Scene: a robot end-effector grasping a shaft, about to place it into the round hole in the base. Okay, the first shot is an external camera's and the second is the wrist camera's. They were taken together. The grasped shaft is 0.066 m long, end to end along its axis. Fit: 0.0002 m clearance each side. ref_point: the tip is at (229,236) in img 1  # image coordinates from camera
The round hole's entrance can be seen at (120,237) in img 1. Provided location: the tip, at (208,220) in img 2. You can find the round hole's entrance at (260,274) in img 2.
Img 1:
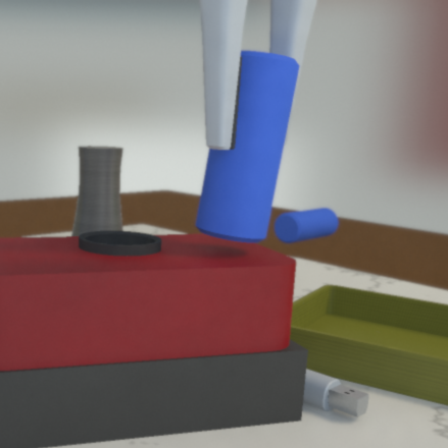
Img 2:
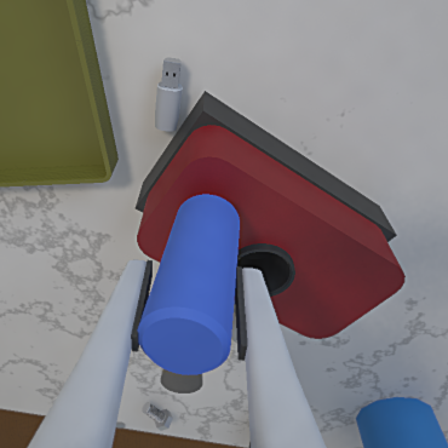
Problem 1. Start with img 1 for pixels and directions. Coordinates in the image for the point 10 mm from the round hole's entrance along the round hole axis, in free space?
(121,211)
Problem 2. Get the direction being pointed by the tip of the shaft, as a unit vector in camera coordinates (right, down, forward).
[-0.15, 0.97, 0.18]
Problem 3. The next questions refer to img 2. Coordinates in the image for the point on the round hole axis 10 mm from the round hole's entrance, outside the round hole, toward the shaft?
(262,290)
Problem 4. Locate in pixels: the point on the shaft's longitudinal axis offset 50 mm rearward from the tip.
(190,305)
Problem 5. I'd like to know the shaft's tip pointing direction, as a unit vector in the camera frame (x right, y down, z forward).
[0.16, -0.50, 0.85]
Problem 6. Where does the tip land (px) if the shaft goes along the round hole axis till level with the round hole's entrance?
(208,216)
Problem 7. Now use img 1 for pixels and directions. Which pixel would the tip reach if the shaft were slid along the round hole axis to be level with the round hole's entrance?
(229,242)
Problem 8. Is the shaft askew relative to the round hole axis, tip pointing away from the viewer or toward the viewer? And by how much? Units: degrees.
Toward, 2°
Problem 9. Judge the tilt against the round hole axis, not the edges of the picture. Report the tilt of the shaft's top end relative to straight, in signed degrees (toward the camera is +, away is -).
-2°
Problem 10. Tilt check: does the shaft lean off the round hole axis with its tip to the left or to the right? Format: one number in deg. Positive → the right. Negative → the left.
-7
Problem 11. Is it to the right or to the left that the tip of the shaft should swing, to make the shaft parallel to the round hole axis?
Right
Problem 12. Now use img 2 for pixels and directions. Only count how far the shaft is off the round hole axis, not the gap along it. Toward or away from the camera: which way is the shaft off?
Toward the camera
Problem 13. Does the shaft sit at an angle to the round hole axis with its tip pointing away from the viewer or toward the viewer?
Away
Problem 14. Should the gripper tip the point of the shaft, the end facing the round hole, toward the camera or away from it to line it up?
Toward the camera
